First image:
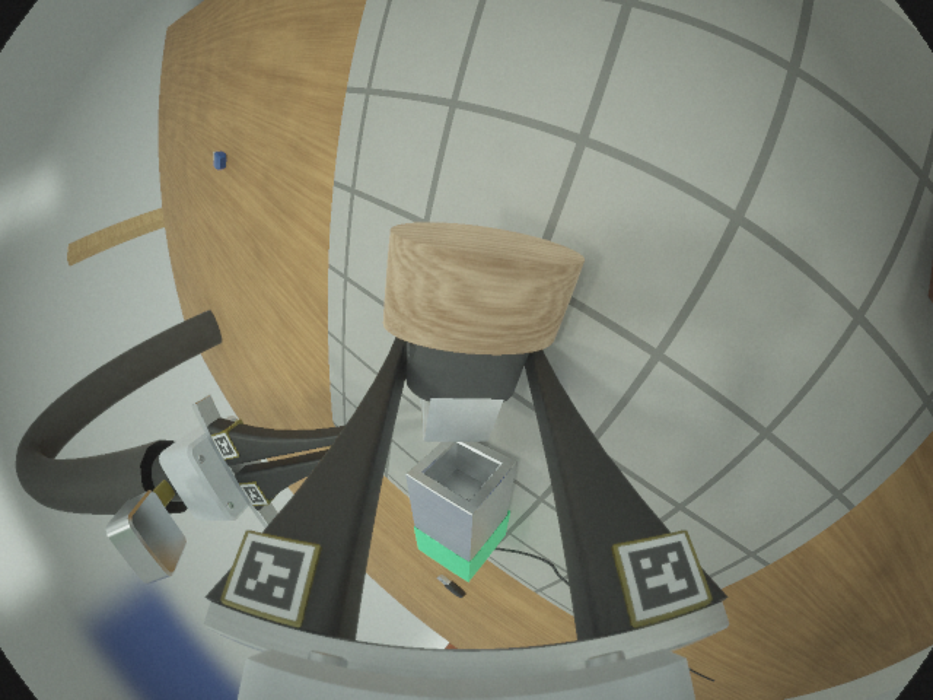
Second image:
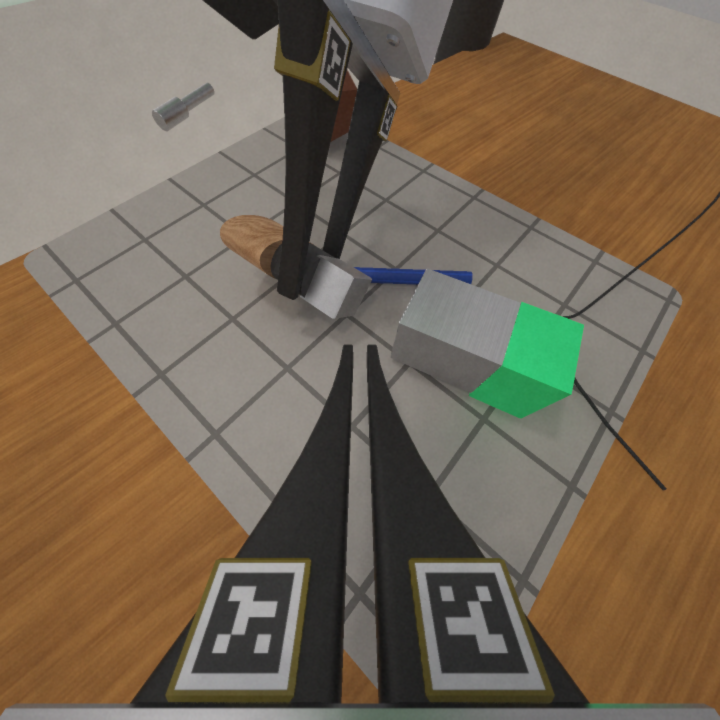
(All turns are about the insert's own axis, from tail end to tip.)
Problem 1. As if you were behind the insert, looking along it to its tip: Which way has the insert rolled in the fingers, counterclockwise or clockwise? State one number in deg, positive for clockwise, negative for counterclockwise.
-9
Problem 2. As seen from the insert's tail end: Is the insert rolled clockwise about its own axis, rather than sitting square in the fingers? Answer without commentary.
no
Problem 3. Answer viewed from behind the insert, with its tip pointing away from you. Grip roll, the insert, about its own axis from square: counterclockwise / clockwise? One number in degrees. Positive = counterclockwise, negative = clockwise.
9
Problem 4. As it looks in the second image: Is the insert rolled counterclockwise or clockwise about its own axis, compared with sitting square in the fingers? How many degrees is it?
clockwise, 9°
